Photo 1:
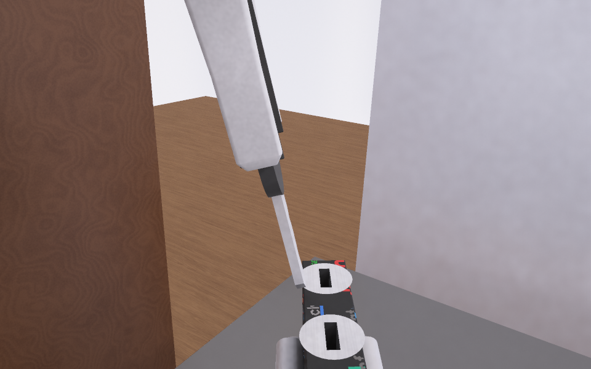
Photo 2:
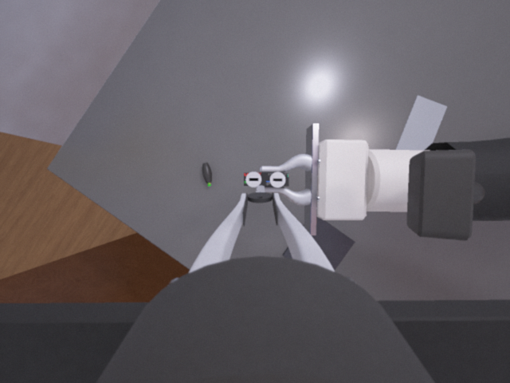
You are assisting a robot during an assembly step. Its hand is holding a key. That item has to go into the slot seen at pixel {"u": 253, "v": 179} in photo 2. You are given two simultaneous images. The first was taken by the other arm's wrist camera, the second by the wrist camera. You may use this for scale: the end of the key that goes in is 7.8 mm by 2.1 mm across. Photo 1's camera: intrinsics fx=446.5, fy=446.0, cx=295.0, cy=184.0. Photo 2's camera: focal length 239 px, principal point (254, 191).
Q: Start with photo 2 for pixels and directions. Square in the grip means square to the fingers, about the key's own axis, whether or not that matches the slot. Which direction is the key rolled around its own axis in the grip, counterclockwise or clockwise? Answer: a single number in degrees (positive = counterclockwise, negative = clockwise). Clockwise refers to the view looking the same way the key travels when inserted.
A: 0
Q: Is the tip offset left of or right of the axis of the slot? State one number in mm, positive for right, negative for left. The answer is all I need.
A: 5.5
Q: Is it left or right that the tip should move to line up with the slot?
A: Left
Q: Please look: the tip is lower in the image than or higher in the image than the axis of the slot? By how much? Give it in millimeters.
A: Lower, 6.2 mm
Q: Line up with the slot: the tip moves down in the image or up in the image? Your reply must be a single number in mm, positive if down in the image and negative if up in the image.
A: -6.2
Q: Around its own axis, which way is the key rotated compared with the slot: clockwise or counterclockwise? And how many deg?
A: Counterclockwise, 2°
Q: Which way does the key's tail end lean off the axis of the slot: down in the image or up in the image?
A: Down
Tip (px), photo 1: (301, 285)
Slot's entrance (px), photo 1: (325, 277)
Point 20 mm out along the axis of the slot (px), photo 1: (326, 206)
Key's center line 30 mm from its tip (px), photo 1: (271, 171)
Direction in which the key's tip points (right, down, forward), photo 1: [0.22, 0.90, 0.38]
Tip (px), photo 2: (259, 186)
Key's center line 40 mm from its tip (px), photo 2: (260, 199)
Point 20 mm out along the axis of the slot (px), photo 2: (252, 179)
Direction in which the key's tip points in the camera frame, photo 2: [0.02, -0.26, 0.97]
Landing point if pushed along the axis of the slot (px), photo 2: (259, 186)
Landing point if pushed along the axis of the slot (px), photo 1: (301, 291)
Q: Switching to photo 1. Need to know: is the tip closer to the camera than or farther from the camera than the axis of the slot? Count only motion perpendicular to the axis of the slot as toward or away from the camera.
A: Closer
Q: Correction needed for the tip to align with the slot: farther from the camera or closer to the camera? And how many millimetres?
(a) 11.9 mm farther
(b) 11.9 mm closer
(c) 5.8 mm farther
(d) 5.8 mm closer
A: c
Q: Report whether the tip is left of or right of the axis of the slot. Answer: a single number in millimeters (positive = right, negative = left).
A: -5.9
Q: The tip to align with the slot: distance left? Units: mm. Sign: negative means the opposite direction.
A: -5.9
